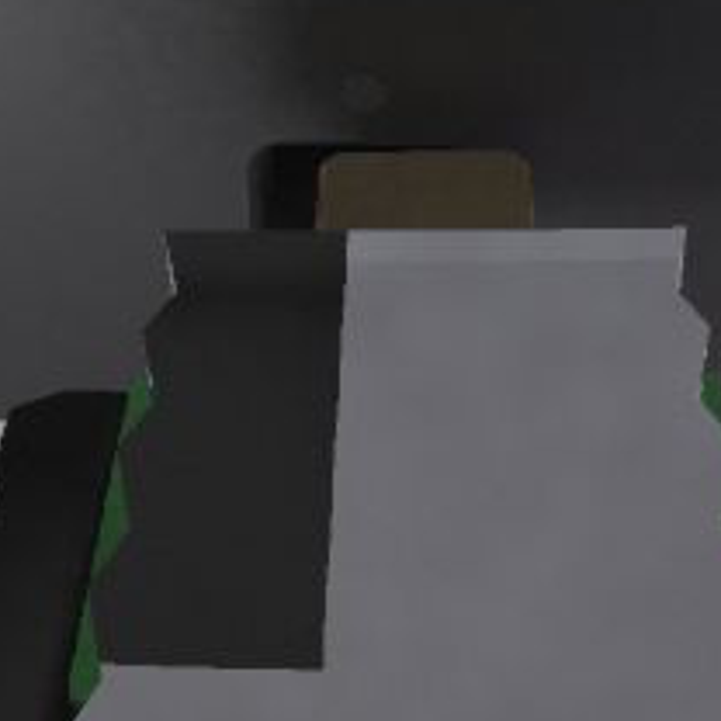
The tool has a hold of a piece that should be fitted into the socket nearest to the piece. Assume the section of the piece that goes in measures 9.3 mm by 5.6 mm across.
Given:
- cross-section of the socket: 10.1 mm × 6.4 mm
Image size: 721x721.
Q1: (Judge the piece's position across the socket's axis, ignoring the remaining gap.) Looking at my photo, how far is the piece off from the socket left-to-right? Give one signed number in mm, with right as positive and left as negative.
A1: +2.8 mm

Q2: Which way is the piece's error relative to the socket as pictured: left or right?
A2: Right

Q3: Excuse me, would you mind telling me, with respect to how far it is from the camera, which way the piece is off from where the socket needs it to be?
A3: Too near the camera
